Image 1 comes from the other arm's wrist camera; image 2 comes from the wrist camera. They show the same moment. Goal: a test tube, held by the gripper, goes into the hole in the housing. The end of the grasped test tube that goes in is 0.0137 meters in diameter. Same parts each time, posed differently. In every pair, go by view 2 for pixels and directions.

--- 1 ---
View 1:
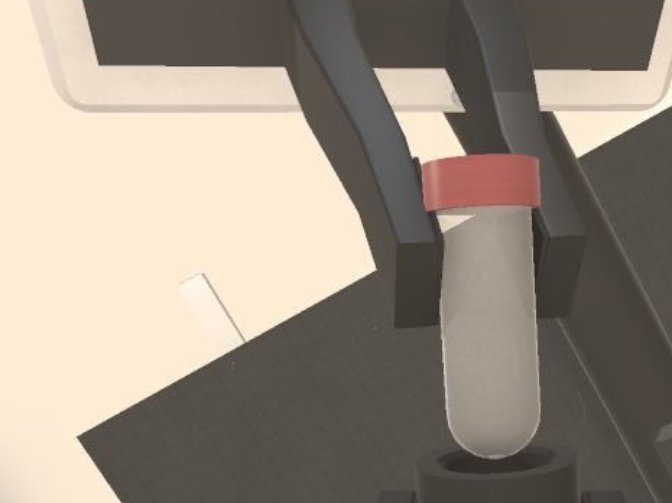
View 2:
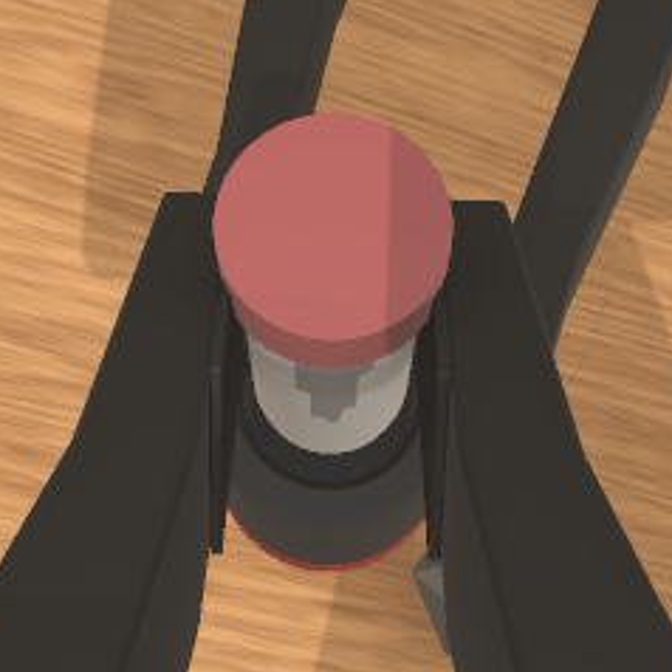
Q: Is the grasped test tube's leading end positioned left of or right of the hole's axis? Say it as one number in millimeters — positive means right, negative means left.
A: 0.0

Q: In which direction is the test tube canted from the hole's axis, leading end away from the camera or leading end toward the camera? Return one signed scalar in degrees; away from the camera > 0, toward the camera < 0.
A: 0

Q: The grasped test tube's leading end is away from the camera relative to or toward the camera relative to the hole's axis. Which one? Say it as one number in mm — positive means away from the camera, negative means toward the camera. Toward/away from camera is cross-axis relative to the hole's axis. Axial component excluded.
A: -0.3

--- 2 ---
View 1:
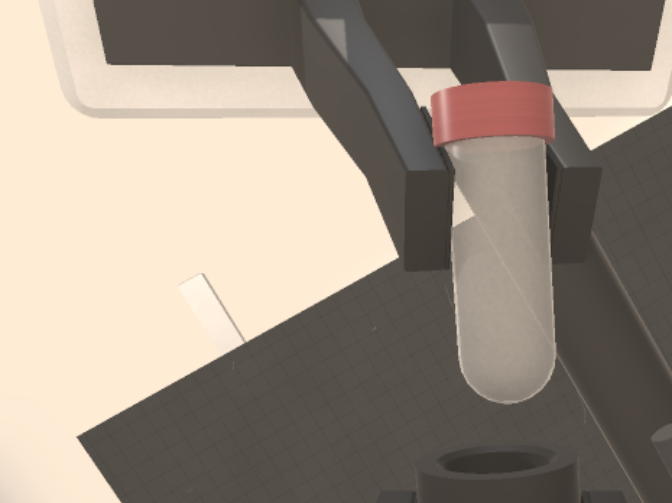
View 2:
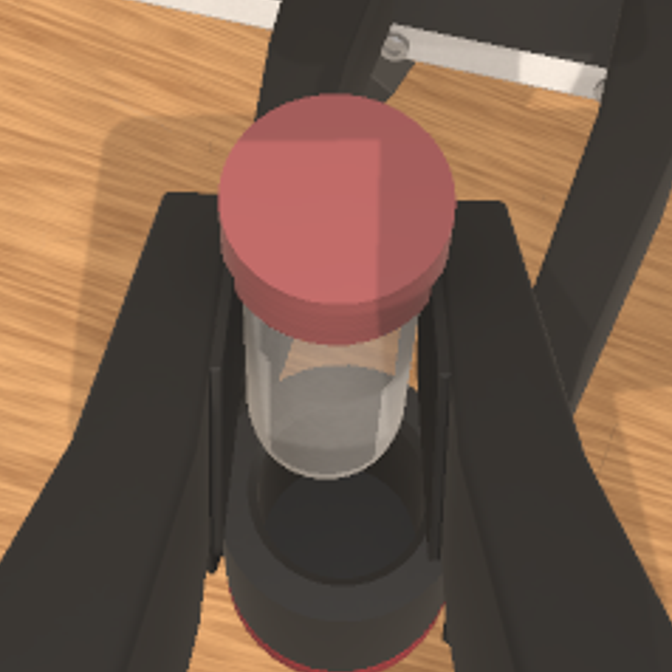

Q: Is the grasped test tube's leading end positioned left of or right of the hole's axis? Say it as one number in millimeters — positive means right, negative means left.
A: -1.8

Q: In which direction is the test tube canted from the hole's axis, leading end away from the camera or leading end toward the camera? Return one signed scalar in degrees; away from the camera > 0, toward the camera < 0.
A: -1

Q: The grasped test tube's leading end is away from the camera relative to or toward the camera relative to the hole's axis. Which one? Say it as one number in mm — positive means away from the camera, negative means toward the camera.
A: 2.7

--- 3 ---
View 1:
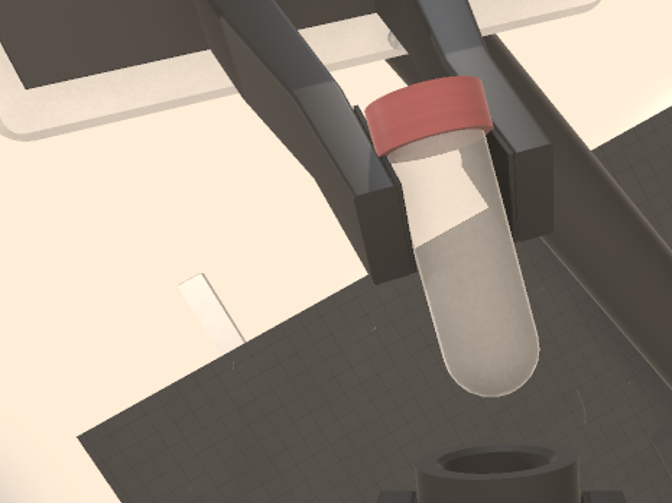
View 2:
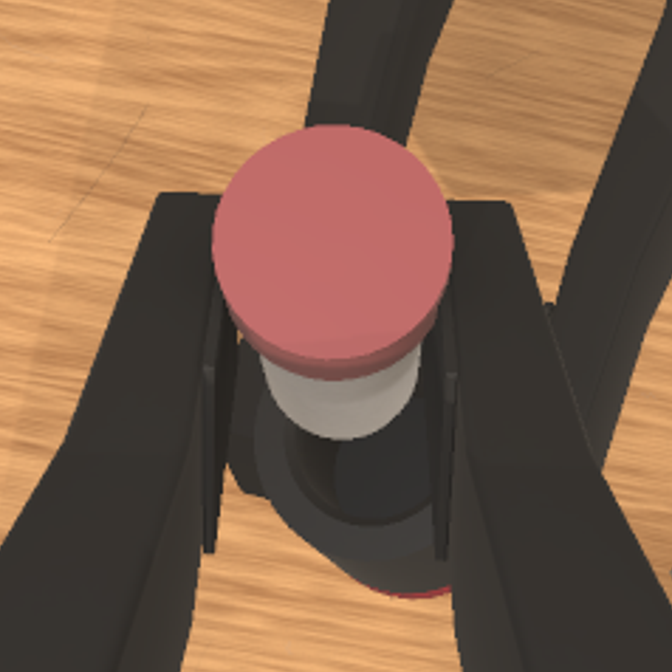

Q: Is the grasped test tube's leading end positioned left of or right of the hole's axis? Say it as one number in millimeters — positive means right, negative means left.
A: -0.8

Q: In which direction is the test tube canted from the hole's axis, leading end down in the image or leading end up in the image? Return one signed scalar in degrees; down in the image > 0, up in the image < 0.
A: -3

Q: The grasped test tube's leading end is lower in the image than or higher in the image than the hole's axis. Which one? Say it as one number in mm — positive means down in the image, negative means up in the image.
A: -2.6
